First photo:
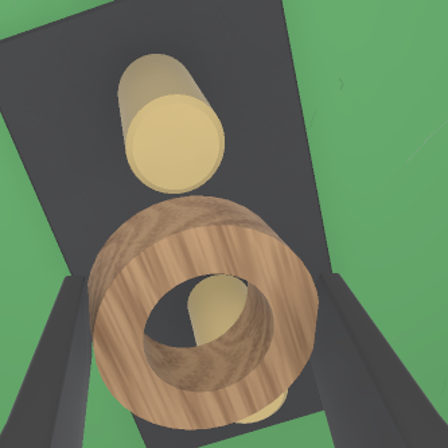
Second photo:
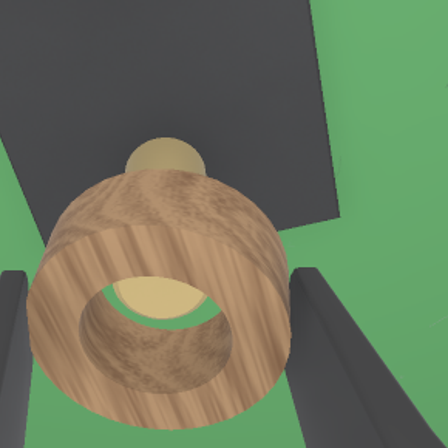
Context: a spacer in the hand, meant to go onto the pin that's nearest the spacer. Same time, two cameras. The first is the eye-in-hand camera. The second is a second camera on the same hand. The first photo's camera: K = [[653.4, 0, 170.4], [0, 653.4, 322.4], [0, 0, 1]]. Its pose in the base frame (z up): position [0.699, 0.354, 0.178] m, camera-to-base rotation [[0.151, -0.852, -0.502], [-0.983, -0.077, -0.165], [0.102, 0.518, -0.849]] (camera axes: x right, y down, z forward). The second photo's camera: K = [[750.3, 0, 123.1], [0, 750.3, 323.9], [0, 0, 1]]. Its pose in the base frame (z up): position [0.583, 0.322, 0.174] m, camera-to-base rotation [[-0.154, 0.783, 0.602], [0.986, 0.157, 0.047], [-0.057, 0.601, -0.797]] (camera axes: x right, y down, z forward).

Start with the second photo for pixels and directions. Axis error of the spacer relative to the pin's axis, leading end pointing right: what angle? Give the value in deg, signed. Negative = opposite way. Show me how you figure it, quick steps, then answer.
Leading end at (165, 276)
10 mm back along its center line: (158, 317)
If it were straight, that would be at (164, 314)
The difference has a component of 6.1 px left
At about 7.03 px/mm, that's 6.1 / 7.03 = 0.9 mm
Its back end leans asin(0.9 / 10) = 5° that way, so its leading end points right
Answer: +5

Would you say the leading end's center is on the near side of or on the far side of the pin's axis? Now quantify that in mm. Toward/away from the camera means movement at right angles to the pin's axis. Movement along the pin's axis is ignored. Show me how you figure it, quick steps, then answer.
The second photo: leading end at (165, 276), pin at (161, 282)
The first photo: leading end at (189, 295), pin at (176, 147)
Let g be the gap along the axis, d the offset away from the second photo's camera, and s the offset to the right in the second photo
s ≈ 0.6 mm
In the second photo it looks -1.1 mm out along the axis: 0.56 g + 0.83 d = -1.1
In the first photo it looks 24.6 mm out along the axis: 0.3 g - 0.9 d - 0.32 s = 24.6
Solving: g = 26.0 mm, d = -18.9 mm
Answer: Near side, 18.9 mm

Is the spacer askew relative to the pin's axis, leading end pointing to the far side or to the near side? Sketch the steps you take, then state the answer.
Leading end at (165, 276)
10 mm back along its center line: (158, 317)
If it were straight, that would be at (164, 314)
The difference has a component of 3.0 px to the far side
At about 5.65 px/mm, that's 3.0 / 5.65 = 0.5 mm
Its back end leans asin(0.5 / 10) = 3° that way, so its leading end points to the near side
Answer: Near side
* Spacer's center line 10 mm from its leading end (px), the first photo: (202, 321)
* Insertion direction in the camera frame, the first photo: [-0.10, -0.52, 0.85]
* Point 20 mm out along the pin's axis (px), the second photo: (160, 346)
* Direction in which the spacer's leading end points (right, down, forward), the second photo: [0.14, -0.64, 0.76]
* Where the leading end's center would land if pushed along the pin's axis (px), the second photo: (167, 196)
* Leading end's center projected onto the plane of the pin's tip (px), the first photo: (174, 236)

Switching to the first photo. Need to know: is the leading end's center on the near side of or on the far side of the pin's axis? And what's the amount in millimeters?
Far side, 18.0 mm
